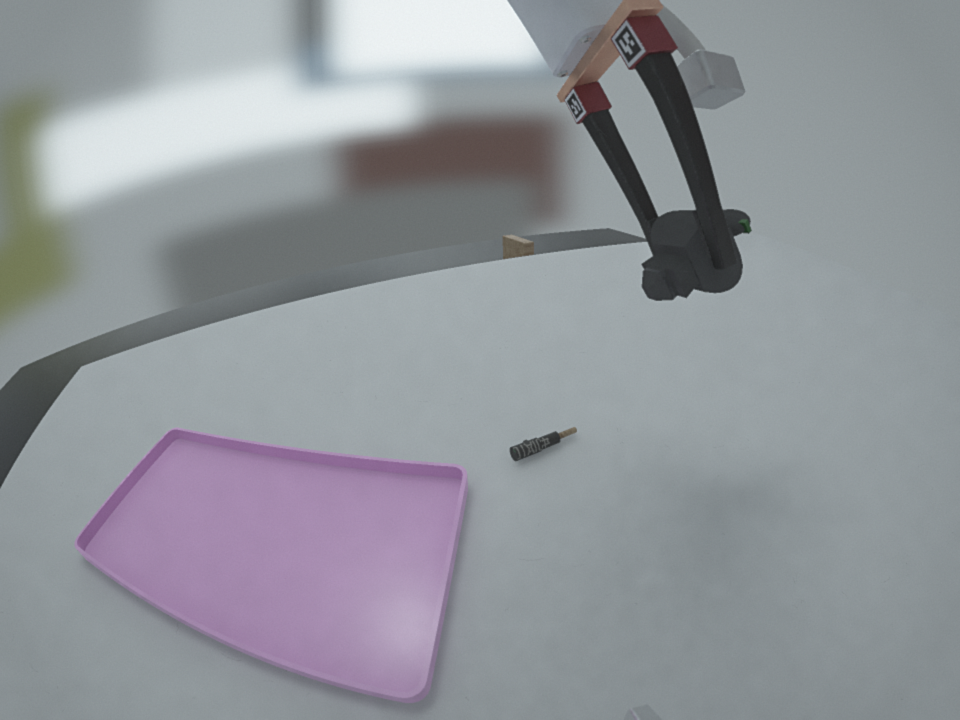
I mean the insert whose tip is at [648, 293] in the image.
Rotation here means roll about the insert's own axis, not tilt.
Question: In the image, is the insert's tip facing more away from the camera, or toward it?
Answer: Toward

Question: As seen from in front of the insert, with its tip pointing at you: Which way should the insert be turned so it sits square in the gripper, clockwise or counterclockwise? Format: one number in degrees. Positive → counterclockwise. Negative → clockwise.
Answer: 9.3
